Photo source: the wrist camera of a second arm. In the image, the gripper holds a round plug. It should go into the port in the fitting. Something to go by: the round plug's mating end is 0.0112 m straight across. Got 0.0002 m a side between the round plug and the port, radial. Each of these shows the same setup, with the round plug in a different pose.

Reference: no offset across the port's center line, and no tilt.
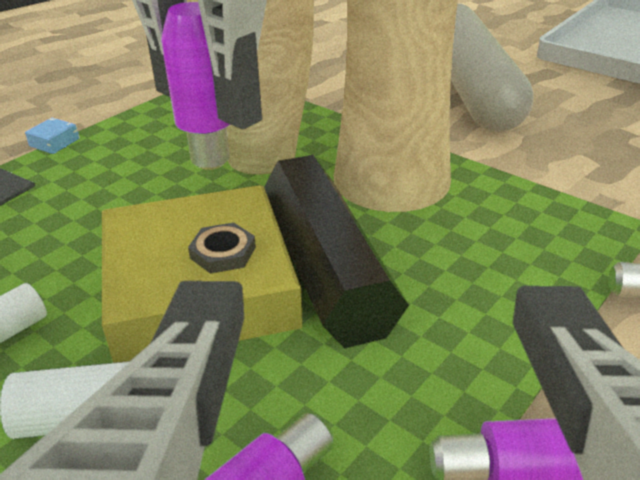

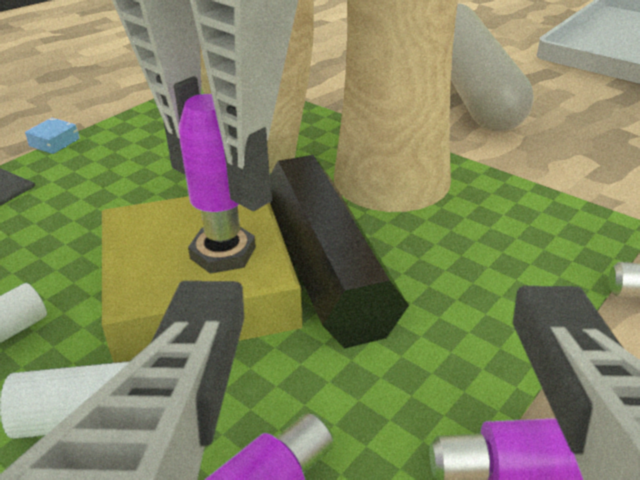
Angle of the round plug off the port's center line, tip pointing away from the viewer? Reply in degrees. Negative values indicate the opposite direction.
0.0
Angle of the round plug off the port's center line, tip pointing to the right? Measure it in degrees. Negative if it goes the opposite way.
0.0
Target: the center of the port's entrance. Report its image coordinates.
(221, 241)
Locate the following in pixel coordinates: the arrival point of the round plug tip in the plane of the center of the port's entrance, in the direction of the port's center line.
(224, 244)
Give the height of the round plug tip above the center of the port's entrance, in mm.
4.2

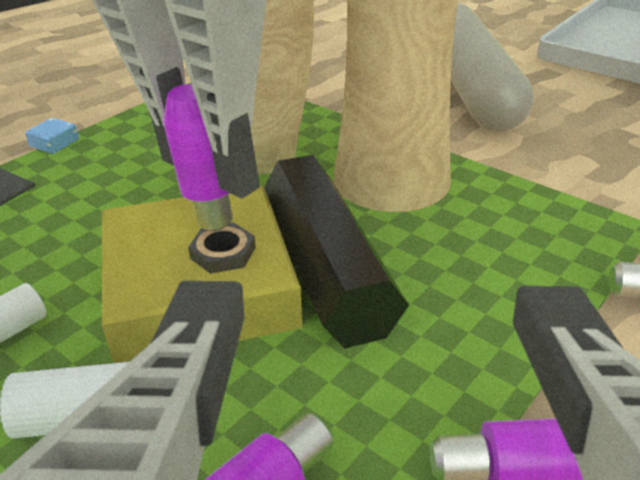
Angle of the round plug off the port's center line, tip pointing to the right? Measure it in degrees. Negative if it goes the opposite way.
3.5
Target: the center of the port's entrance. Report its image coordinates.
(221, 241)
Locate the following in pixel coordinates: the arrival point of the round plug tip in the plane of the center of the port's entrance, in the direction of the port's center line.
(218, 239)
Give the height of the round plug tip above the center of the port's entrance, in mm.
6.2

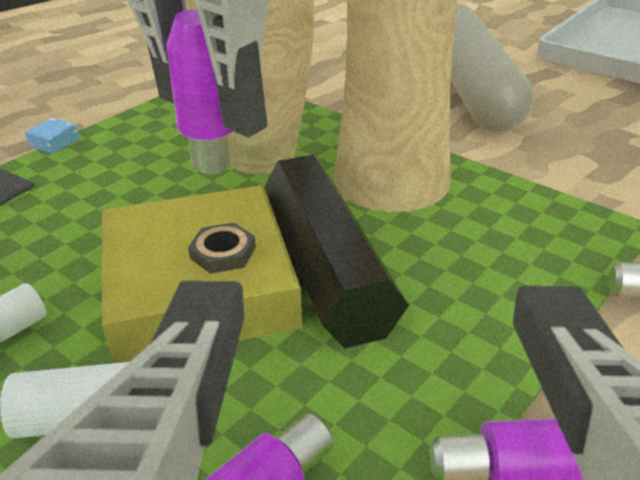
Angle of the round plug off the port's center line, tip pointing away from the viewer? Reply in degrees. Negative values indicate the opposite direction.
2.8
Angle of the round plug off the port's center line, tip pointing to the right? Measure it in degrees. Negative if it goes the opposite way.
-1.9
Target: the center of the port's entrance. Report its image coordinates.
(221, 241)
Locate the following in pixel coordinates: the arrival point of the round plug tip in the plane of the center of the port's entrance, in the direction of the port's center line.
(221, 241)
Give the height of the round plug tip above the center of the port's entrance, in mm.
27.5

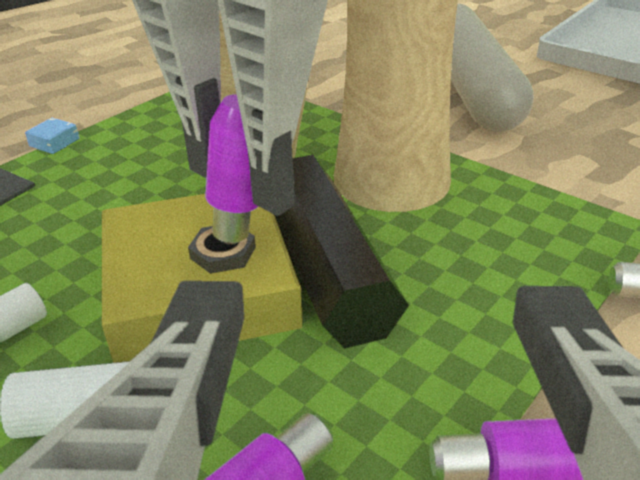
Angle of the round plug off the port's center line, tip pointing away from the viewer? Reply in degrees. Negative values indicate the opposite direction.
-0.9
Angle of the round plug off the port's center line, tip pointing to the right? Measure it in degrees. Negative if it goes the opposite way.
-10.1
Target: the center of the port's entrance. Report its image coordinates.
(221, 241)
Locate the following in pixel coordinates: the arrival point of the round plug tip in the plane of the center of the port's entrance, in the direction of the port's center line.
(231, 247)
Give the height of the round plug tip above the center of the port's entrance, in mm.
4.6

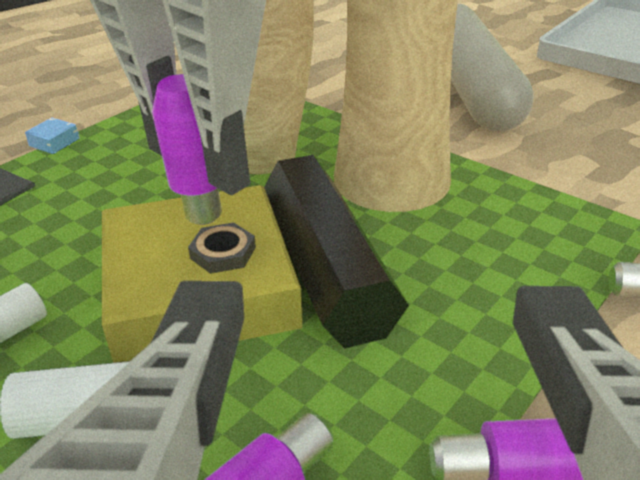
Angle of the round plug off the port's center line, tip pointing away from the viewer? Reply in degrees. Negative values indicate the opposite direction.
1.6
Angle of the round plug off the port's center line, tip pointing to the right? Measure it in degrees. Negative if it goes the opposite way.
1.9
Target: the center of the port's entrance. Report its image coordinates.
(221, 241)
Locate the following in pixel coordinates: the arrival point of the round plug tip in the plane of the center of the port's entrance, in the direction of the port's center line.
(208, 244)
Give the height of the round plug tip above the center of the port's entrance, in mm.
10.5
